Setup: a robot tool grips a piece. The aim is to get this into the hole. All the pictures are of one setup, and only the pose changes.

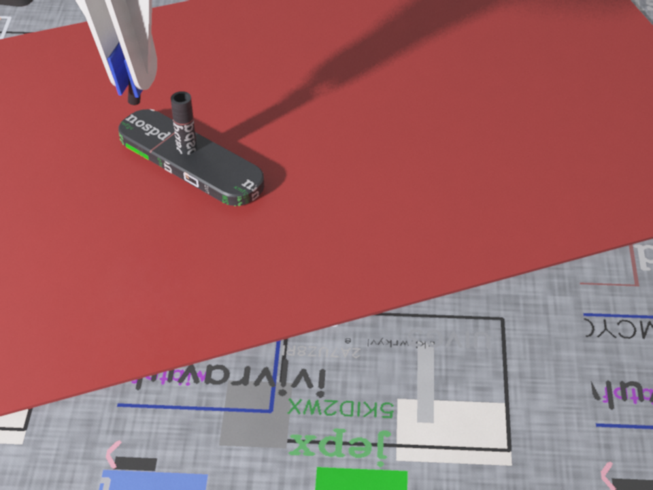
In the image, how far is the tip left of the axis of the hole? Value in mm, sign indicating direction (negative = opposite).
24.9

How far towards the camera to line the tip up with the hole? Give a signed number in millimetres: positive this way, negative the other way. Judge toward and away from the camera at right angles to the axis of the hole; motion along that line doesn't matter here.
-8.4
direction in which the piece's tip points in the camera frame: [-0.16, 0.69, 0.71]

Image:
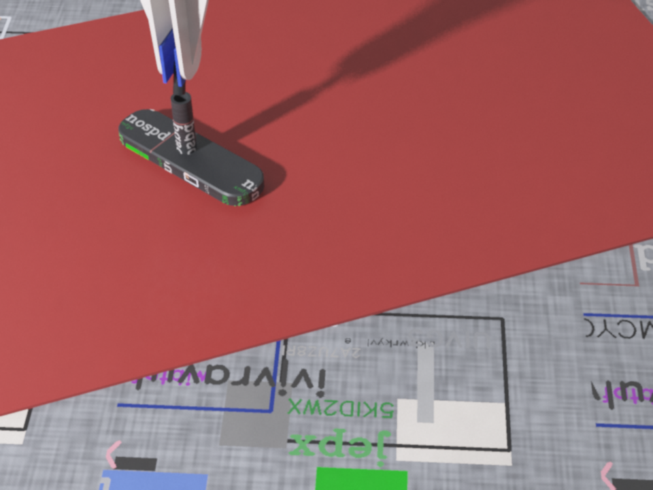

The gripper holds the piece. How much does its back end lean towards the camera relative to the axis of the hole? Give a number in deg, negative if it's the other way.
-18

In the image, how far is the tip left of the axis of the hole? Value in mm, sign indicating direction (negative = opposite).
0.6

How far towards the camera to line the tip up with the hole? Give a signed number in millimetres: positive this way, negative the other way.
-1.2
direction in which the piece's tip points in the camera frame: [-0.09, 0.89, 0.45]

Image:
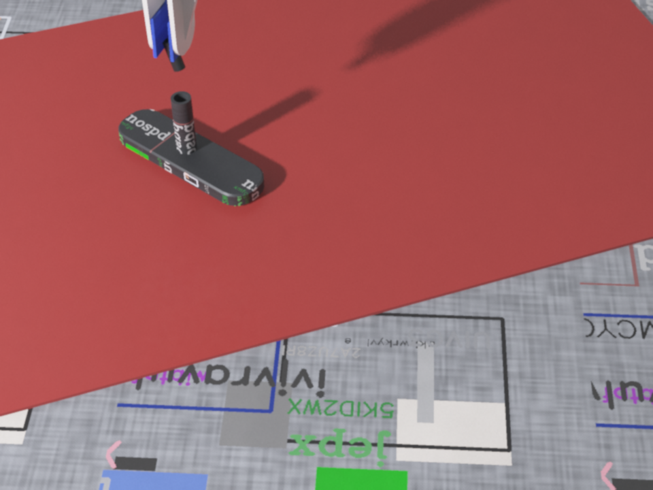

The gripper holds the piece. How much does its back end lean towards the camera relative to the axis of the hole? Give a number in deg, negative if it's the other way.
-14

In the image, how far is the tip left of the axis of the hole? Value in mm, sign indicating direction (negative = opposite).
-1.2

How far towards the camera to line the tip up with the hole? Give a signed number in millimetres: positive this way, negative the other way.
3.4
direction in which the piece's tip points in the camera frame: [0.29, 0.79, 0.54]

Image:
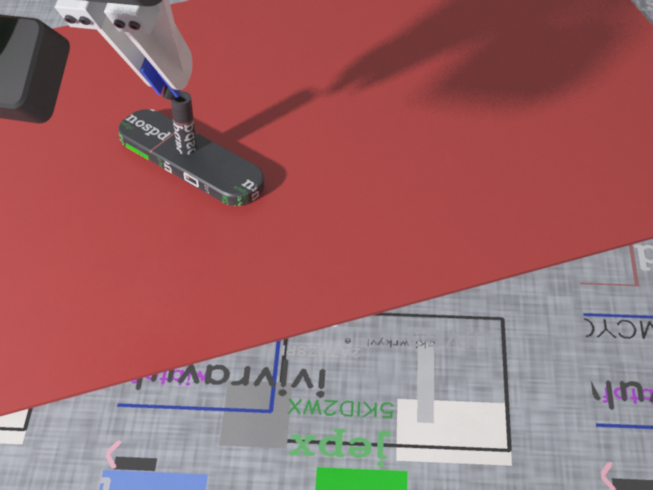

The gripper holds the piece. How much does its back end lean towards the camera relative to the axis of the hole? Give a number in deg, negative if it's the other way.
-18

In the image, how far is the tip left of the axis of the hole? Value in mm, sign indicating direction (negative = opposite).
6.5

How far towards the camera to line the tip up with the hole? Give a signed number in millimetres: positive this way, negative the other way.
-11.2
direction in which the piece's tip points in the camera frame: [-0.27, 0.87, 0.42]

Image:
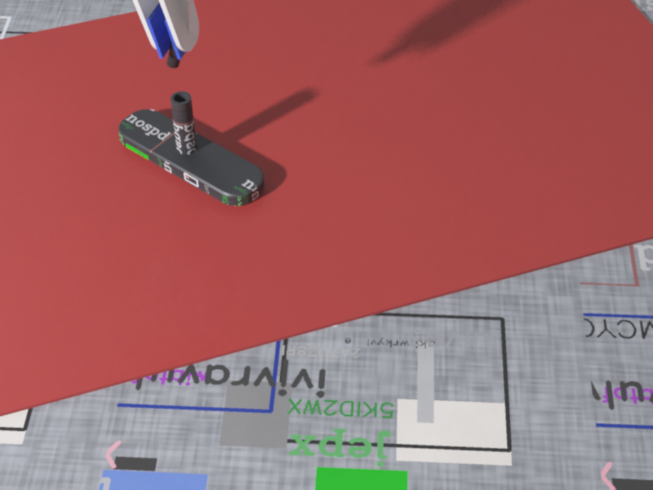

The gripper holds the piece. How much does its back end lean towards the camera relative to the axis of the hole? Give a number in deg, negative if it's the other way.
5

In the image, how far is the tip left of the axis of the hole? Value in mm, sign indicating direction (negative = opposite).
2.1

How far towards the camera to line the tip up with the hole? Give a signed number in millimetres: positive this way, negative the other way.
-3.9
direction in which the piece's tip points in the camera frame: [-0.27, 0.63, 0.73]

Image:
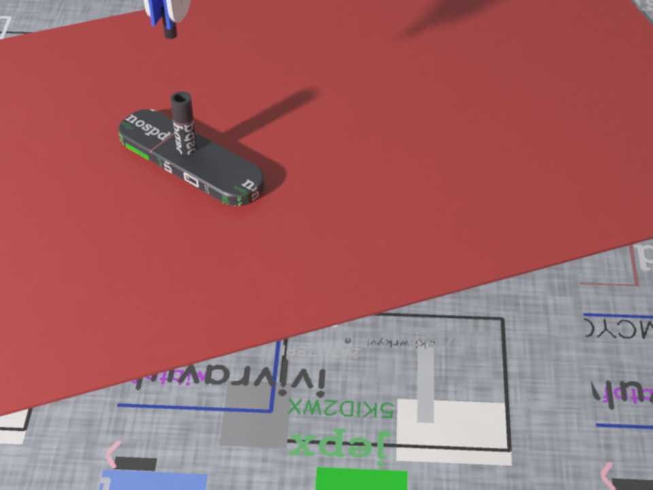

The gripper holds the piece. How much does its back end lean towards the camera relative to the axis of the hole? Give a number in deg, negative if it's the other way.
0

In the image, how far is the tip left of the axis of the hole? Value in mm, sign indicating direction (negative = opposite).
1.2

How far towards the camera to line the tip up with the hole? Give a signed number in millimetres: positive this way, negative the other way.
4.2
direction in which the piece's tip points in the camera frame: [0.01, 0.69, 0.72]

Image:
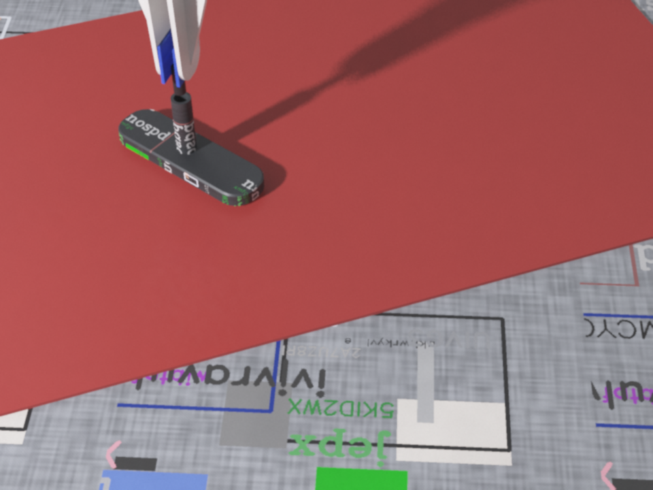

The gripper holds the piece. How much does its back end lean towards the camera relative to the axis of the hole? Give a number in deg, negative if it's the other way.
0

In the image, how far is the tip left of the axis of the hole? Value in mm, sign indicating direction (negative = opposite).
0.0

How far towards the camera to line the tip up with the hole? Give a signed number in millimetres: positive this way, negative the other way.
0.0
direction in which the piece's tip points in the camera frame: [0.01, 0.69, 0.72]
